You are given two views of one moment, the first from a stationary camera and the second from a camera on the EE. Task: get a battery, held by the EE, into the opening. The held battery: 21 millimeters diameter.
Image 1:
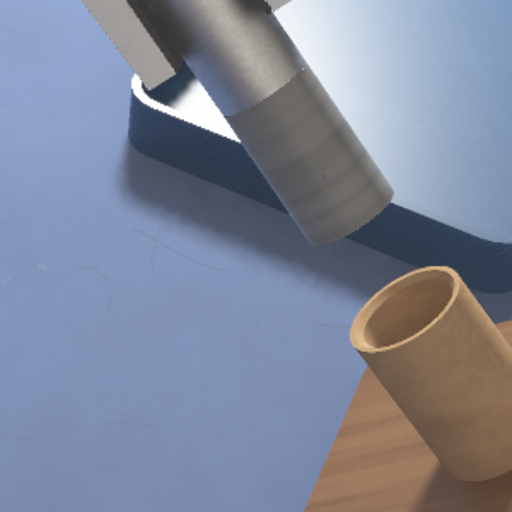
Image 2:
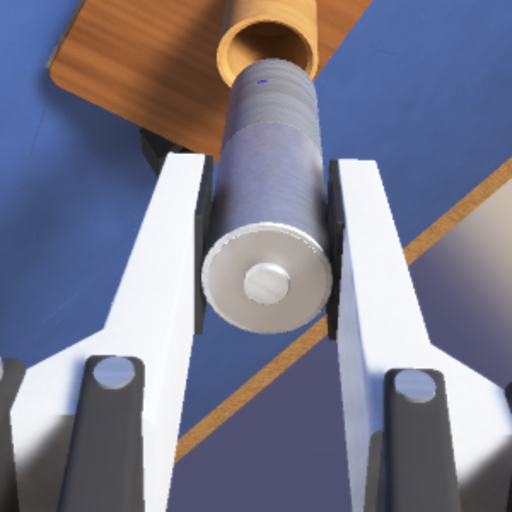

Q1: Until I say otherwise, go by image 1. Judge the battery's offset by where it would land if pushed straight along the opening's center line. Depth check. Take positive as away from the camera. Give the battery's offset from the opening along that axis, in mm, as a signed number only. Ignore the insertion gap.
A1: +2.8
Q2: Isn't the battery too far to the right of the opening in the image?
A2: Yes
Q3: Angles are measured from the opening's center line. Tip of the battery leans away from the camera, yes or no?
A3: No
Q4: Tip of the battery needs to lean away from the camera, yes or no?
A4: Yes
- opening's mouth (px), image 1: (404, 308)
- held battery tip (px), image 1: (352, 218)
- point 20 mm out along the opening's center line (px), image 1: (353, 239)
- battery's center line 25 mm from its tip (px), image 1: (287, 122)
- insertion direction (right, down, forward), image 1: [0.60, 0.77, 0.22]
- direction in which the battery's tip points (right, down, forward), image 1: [0.57, 0.82, 0.07]
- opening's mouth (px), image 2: (267, 60)
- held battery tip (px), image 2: (273, 98)
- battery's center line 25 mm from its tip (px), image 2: (271, 148)
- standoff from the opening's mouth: 22.8 mm
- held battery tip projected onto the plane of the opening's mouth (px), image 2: (275, 50)
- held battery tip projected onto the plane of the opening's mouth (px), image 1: (410, 296)
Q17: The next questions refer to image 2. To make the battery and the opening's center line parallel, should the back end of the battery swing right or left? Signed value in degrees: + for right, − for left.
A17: 0
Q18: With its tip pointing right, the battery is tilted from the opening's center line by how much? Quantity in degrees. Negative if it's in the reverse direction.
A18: 0
